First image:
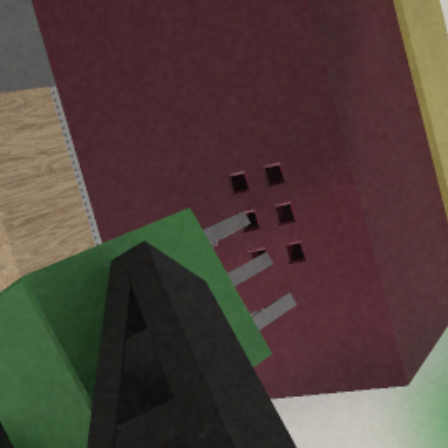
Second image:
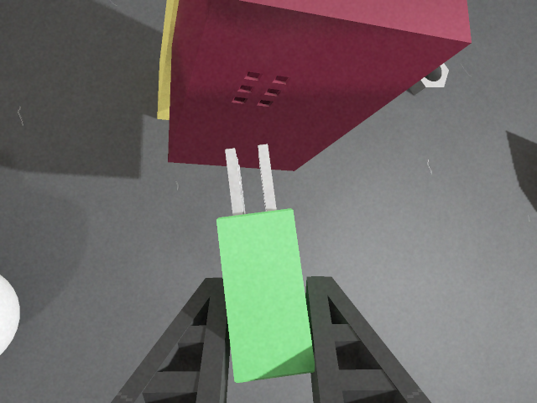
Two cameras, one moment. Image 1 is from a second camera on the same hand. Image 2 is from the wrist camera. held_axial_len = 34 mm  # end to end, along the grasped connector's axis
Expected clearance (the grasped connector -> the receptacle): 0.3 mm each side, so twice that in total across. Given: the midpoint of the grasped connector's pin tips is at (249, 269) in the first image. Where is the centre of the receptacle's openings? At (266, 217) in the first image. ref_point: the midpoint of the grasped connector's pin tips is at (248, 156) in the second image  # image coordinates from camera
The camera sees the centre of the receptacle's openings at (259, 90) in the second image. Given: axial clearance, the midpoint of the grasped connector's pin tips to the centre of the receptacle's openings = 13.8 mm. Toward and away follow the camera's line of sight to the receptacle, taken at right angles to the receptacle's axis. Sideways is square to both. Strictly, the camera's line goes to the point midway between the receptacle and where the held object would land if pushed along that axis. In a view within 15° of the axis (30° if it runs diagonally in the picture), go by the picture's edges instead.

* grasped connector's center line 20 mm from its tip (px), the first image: (136, 333)
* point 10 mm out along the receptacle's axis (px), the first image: (231, 235)
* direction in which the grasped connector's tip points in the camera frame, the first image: [0.53, -0.24, 0.81]
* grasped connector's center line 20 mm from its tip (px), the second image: (263, 277)
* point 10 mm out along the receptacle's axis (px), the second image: (260, 143)
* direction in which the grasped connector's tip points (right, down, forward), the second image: [-0.13, -0.98, 0.16]
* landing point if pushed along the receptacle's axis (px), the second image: (248, 79)
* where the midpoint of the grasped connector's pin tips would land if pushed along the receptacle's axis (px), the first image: (295, 240)
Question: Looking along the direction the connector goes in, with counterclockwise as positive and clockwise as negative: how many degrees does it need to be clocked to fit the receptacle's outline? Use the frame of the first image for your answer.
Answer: -17.0°
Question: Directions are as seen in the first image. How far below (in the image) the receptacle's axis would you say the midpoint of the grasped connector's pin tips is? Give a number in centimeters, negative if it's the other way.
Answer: 0.43
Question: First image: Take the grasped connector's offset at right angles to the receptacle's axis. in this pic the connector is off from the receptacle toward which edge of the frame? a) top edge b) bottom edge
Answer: b
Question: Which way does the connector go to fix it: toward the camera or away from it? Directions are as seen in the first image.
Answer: Away from the camera, 1.9 mm.
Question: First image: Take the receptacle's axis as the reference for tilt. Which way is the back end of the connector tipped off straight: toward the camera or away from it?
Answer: The back end is tipped away from the camera.
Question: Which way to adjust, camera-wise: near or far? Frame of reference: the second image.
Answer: Far.
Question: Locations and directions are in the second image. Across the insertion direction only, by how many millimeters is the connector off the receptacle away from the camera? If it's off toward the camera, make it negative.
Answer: -4.3 mm
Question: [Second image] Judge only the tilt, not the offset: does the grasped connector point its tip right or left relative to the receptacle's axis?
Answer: left
